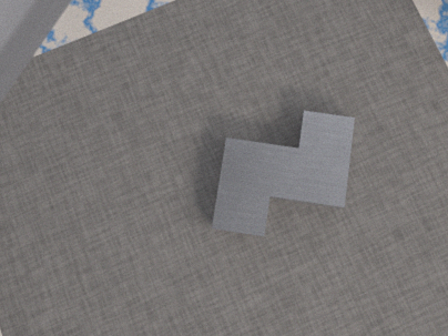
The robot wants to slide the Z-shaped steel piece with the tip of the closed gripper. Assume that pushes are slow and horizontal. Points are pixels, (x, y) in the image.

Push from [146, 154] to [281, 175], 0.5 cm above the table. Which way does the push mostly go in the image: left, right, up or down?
right

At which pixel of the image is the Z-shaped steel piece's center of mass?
[283, 173]

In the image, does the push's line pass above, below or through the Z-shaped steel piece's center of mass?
Through it

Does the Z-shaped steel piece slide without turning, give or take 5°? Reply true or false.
true
